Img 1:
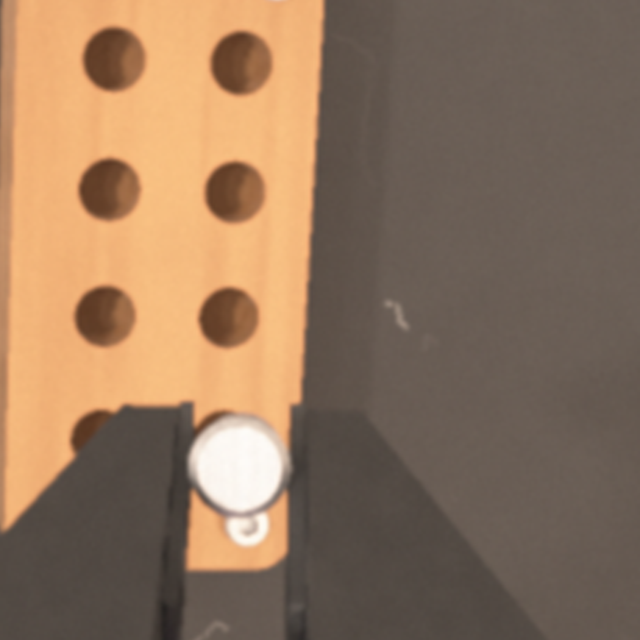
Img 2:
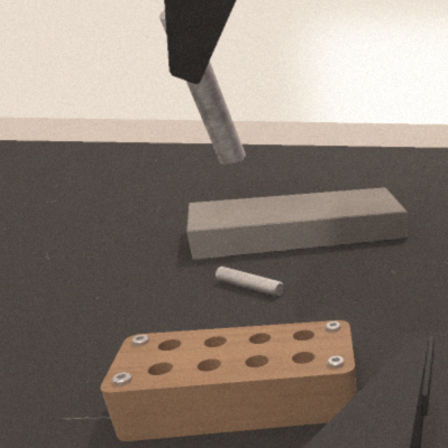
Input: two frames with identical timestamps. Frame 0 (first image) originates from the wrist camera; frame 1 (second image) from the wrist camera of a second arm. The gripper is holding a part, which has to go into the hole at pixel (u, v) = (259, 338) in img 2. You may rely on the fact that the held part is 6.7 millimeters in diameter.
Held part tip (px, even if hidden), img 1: (242, 452)
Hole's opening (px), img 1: (228, 317)
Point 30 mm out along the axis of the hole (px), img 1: (290, 367)
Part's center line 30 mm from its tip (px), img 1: (239, 466)
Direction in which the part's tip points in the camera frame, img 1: [0.08, -0.04, 1.00]
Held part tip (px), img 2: (233, 160)
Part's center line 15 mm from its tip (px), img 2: (210, 101)
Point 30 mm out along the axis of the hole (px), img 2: (246, 250)
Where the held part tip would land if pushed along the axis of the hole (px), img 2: (264, 355)
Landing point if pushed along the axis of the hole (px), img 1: (132, 334)
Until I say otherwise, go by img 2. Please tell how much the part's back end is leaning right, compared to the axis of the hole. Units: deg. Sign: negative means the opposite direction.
-12.4
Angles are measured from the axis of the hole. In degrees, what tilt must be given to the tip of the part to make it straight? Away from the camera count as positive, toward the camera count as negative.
-11.2°
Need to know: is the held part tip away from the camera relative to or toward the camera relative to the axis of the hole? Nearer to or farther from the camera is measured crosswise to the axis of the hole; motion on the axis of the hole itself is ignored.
Toward
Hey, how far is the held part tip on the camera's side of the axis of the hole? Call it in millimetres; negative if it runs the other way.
10.9
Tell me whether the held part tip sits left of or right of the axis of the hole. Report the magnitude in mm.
Right, 0.5 mm
